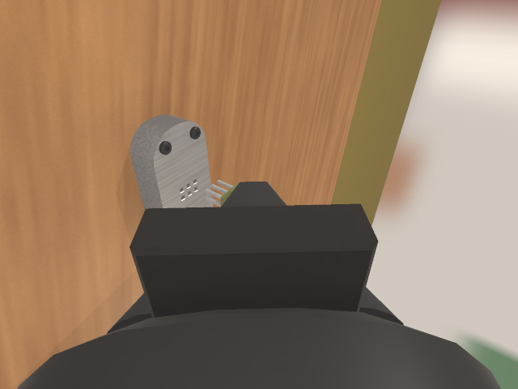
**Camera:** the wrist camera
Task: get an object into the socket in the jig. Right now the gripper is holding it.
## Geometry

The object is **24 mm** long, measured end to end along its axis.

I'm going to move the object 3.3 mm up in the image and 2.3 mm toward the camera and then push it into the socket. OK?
Not yet. That move goes the wrong way. Swing the object's back end 2 degrees up in the image and 5 degrees toward the camera, pivoting on its leading end. Shift the object 3.3 mm down in the image and 2.3 mm toward the camera. Then push it straight in.
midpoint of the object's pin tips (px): [212, 189]
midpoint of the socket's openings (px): [189, 189]
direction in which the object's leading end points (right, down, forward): [-0.85, -0.37, 0.39]
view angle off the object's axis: 60 degrees
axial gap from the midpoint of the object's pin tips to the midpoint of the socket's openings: 8.1 mm
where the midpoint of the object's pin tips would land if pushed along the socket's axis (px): [196, 182]
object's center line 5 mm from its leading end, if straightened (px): [222, 193]
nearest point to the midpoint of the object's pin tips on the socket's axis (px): [205, 196]
